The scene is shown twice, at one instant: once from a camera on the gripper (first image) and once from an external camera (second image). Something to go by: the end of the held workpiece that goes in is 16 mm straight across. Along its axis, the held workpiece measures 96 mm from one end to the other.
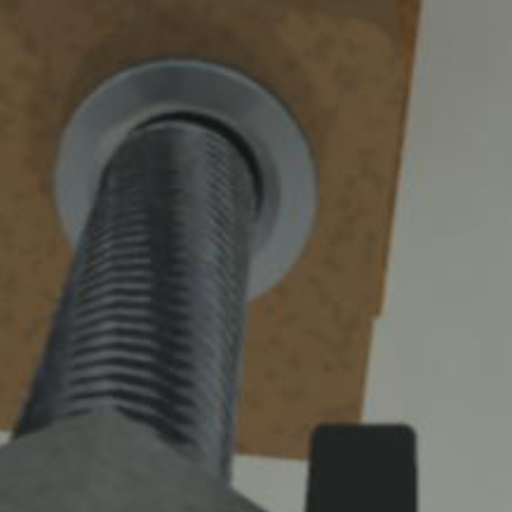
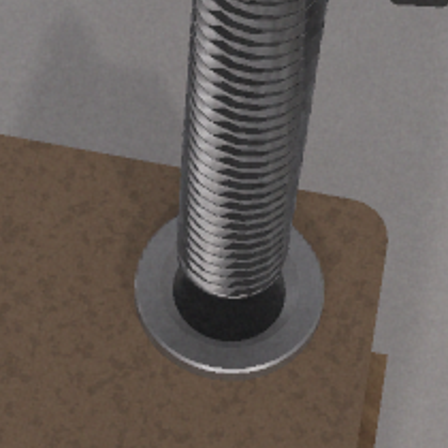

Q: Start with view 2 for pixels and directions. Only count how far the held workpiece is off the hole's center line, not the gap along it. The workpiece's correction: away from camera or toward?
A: Toward the camera.

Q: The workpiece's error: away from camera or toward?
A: Away from the camera.

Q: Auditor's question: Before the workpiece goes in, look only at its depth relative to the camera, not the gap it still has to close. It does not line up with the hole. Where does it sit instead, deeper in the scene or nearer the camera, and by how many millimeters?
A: Deeper in the scene, 1.9 mm
